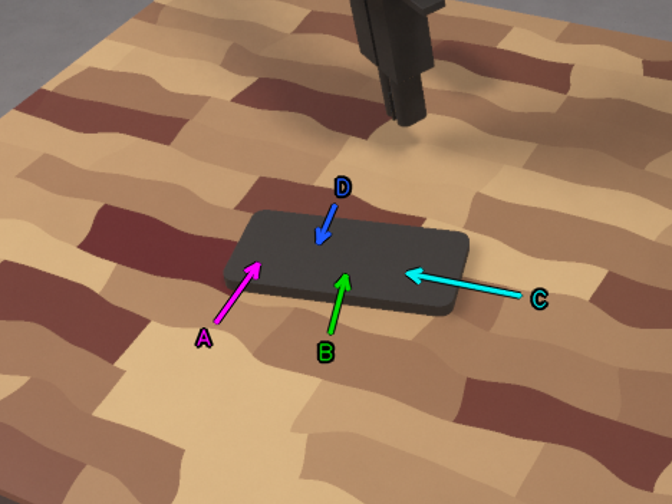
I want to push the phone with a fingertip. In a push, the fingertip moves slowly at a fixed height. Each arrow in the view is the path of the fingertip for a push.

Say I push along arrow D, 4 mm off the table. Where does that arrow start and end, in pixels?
From (334, 205) to (318, 242)

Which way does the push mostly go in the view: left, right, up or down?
down

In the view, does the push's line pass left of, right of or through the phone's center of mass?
Left of it

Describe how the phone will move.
It slides, and turns counterclockwise by about 20° (seen from above).
